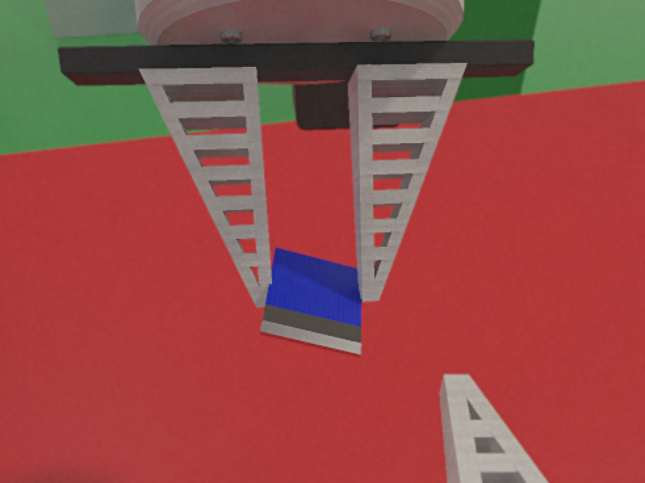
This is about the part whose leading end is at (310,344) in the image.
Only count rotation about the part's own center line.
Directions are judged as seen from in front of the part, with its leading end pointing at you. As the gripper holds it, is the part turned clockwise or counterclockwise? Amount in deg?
15° clockwise
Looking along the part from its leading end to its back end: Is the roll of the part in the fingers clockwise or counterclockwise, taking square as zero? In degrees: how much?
15° clockwise
